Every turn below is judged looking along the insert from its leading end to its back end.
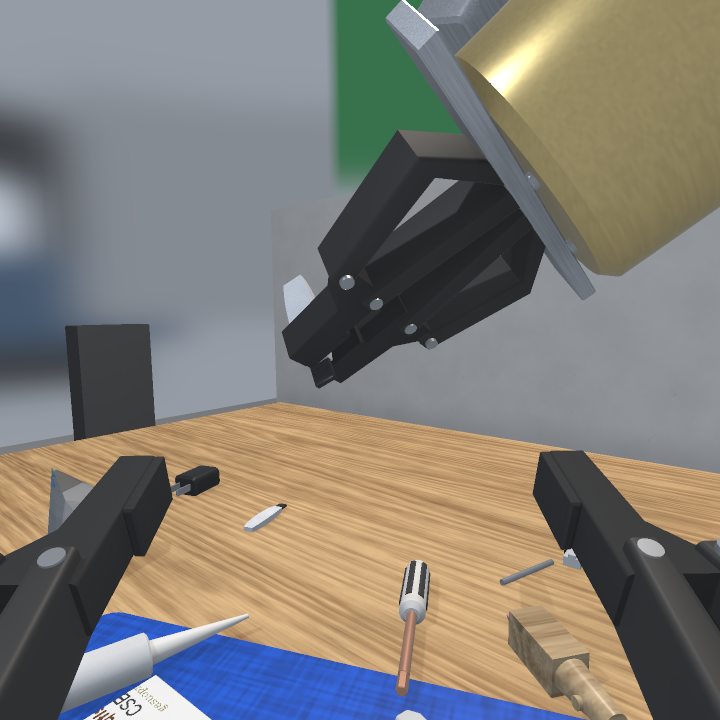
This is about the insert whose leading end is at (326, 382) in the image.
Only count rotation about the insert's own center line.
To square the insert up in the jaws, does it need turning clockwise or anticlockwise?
anticlockwise

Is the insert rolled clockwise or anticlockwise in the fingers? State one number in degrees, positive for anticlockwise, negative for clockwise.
-11
